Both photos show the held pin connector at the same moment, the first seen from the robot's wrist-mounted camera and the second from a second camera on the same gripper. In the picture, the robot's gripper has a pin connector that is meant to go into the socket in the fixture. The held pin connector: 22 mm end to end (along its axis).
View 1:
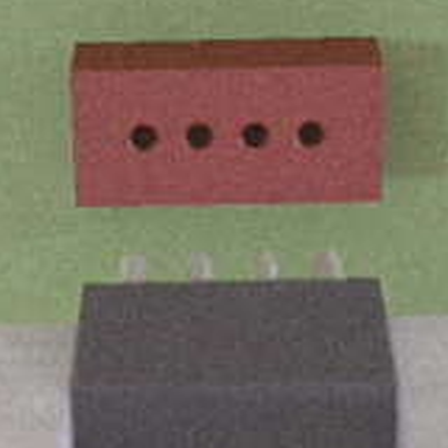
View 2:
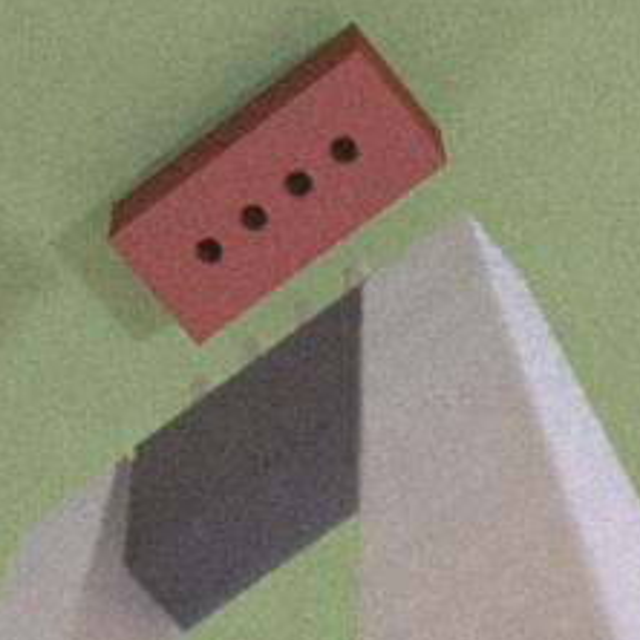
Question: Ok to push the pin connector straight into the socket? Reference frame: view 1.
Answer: Yes. It's lined up and straight, so push it straight in.
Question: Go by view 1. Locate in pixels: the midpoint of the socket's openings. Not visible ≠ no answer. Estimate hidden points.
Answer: [227, 137]
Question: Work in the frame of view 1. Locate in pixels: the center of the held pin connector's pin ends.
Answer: [230, 262]
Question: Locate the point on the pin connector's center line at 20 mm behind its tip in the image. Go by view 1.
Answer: [233, 415]
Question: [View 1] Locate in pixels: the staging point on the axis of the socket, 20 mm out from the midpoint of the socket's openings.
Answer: [229, 249]
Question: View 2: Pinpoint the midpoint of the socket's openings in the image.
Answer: [276, 201]
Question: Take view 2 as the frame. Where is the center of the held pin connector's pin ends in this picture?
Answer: [278, 330]
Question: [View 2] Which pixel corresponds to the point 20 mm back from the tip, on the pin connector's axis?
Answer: [282, 494]
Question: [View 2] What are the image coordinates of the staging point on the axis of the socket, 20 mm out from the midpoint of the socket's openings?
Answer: [279, 321]
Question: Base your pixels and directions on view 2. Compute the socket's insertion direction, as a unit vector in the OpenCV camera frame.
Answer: [0.04, -0.35, 0.93]
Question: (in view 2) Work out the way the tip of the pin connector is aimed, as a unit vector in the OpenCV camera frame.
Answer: [0.04, -0.36, 0.93]
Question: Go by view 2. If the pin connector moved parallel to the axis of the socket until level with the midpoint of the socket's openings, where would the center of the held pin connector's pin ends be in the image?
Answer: [274, 200]
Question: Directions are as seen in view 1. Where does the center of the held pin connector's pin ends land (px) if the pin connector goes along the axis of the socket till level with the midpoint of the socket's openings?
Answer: [227, 139]
